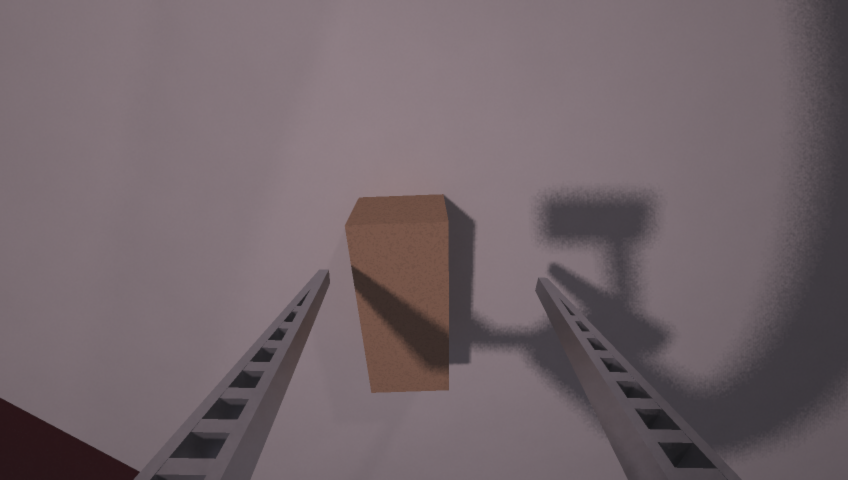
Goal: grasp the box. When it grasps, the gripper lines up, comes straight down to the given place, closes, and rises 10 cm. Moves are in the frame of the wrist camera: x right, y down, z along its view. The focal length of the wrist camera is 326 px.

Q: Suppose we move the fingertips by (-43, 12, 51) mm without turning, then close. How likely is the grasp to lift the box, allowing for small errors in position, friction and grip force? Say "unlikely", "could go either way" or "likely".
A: unlikely

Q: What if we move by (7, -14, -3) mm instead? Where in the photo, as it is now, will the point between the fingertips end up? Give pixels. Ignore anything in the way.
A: (450, 249)

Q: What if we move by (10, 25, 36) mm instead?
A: (450, 316)

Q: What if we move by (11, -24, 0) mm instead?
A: (459, 227)

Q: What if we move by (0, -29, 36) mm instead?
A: (432, 221)

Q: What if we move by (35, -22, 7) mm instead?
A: (506, 233)

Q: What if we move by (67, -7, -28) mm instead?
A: (617, 270)

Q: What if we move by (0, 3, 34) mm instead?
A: (432, 277)

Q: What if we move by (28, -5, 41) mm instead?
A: (479, 263)
